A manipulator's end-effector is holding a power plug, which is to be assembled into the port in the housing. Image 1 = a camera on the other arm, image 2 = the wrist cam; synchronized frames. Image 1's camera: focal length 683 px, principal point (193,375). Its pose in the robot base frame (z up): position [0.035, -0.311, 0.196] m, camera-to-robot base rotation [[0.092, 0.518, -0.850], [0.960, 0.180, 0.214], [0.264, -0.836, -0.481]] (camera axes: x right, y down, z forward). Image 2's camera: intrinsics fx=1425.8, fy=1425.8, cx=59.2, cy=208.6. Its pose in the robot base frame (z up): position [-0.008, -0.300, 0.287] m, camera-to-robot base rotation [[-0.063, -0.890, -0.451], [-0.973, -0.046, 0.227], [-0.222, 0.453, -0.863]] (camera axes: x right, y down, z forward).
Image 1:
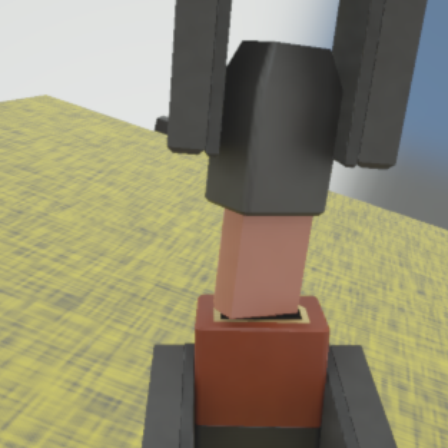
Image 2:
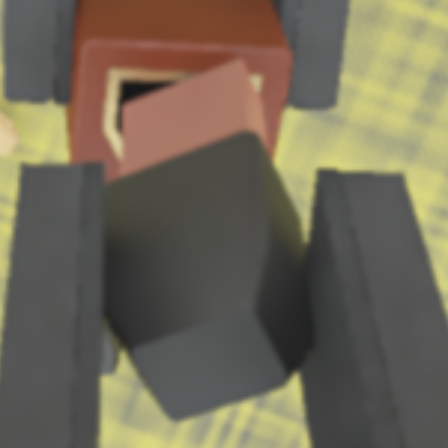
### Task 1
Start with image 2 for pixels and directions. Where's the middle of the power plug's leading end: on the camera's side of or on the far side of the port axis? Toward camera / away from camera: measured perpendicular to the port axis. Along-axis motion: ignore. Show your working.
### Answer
Image 2: leading end at (198,115), port at (179,121)
Image 1: leading end at (249,308), port at (259,310)
Let g be the gap along the axis, d the offset away from image 2's camera, and s the offset to the right in image 2
s ≈ 2.0 mm
In image 2 it looks -0.1 mm out along the axis: 0.51 g + 0.86 d - 0.01 s = -0.1
In image 1 it looks 0.3 mm out along the axis: 0.94 g + 0.31 d - 0.13 s = 0.3
Solving: g = 0.8 mm, d = -0.6 mm
Answer: camera's side
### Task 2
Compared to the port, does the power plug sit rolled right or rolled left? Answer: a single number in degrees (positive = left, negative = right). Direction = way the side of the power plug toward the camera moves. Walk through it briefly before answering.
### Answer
Across its leading end, its midline runs from (140,137) to (257,92)
Matched to the port, that would run from (135,109) to (261,121)
So it's rolled about 31° left
Answer: +31
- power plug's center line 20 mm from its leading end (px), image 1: (266,185)
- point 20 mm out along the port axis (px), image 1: (265,188)
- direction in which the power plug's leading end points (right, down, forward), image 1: [-0.10, 0.91, 0.40]
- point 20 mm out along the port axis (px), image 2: (203,229)
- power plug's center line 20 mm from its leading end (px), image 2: (203,227)
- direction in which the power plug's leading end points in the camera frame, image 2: [0.06, -0.56, 0.83]
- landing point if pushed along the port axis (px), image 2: (197,111)
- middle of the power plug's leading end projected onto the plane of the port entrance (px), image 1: (249,312)
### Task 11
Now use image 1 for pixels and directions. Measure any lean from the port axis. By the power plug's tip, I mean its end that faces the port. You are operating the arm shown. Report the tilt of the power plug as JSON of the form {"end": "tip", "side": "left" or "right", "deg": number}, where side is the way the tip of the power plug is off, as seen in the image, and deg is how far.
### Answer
{"end": "tip", "side": "left", "deg": 5}
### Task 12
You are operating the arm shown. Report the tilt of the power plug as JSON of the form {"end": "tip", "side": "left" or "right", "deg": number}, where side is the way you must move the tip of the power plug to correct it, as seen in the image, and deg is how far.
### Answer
{"end": "tip", "side": "right", "deg": 5}
